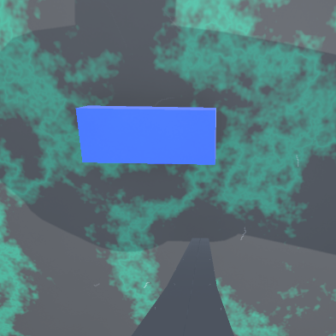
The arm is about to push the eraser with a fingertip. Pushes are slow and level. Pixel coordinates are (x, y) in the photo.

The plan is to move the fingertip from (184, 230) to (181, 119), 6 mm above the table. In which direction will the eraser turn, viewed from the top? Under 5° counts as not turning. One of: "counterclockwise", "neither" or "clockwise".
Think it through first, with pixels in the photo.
In the photo, it goes mostly up.
The center of mass is at (150, 134).
The push's line passes right of the center of mass.
Pushing up, right of the center of mass, turns it counterclockwise.
Answer: counterclockwise
